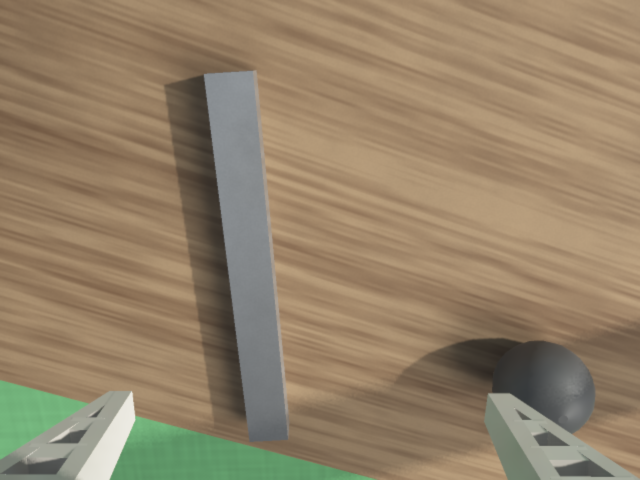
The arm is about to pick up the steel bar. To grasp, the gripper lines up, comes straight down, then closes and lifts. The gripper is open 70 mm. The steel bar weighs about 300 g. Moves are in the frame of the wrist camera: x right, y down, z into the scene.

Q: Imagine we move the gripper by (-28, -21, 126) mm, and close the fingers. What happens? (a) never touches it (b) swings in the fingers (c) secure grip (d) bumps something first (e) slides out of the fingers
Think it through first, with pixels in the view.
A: Open fingertips: (171, 267) and (332, 269)
Their height above the table: 3 mm
Way in: clear.
The fingers overlap it by 10 mm from their tips.
Width at the pads: 18 mm
Once gripped, the pads press on it head-on.
Weight: about 300 g
Center of mass: (252, 272), 1 mm horizontally from the middle of where it's gripped
The pads can hold that.
Answer: c
